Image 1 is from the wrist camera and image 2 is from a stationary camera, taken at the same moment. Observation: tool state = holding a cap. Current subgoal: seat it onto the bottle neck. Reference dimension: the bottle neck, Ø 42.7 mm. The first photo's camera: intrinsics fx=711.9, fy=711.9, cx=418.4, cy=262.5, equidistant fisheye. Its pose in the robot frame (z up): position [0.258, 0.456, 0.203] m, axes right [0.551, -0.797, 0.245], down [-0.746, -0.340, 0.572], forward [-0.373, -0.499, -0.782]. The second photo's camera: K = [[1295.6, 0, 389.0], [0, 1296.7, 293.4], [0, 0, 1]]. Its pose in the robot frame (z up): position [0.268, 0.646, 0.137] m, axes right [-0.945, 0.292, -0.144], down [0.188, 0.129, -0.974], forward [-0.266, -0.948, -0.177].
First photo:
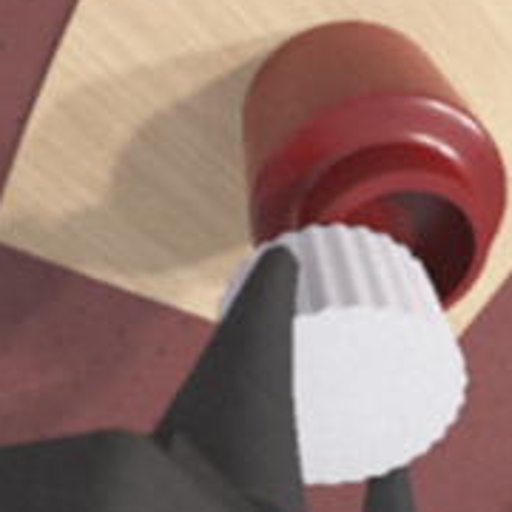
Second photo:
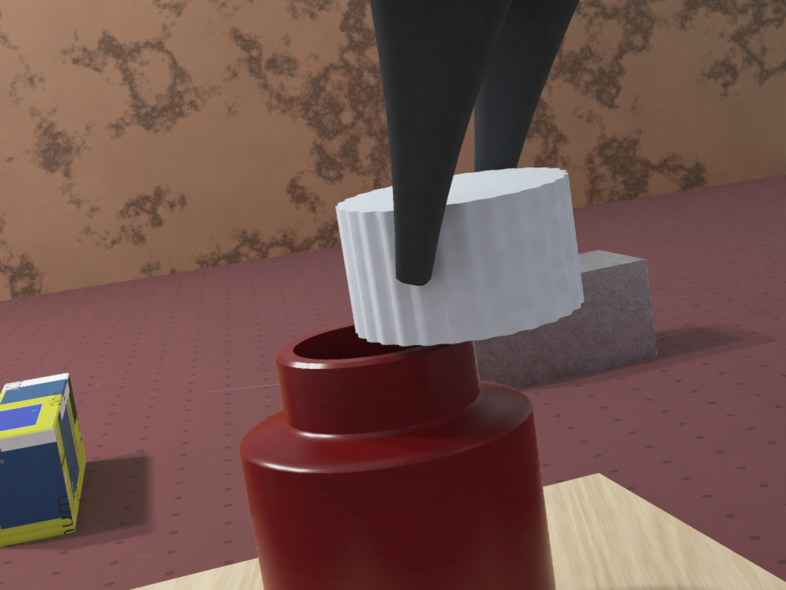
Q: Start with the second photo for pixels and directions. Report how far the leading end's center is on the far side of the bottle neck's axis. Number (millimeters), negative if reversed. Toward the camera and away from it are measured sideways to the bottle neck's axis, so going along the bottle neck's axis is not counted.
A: -2.3
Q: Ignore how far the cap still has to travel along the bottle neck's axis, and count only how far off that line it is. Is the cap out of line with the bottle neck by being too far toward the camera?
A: Yes
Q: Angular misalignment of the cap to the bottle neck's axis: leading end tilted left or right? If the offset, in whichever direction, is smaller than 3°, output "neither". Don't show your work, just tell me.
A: neither
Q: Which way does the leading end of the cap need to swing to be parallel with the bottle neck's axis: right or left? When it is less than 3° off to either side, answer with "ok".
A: ok
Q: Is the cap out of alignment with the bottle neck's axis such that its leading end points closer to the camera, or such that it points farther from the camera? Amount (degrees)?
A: 1.1° farther
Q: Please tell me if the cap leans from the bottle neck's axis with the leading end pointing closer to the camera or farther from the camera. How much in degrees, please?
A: 1.1° farther
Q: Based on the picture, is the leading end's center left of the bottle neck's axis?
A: no
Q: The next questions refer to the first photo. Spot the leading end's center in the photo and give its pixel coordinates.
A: [325, 318]
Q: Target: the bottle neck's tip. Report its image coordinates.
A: [400, 259]
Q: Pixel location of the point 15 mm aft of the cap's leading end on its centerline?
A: [335, 363]
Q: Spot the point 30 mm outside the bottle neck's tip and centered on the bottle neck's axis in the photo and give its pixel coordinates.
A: [436, 349]
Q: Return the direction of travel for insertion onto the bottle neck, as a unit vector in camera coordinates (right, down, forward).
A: [-0.25, -0.57, 0.78]
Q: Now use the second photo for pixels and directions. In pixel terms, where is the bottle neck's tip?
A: [372, 338]
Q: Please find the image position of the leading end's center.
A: [469, 314]
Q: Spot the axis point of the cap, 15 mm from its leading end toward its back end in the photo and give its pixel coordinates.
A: [459, 245]
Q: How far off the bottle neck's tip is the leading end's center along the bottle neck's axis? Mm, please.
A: 2.7 mm
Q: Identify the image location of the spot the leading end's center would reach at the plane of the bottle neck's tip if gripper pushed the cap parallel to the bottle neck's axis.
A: [470, 326]
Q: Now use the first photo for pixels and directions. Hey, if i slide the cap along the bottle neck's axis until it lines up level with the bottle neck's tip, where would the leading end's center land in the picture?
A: [323, 311]
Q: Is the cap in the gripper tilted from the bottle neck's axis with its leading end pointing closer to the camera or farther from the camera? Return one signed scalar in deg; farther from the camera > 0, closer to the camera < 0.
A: 1.2
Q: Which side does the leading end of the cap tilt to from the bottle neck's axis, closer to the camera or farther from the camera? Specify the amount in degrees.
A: 1.2° farther
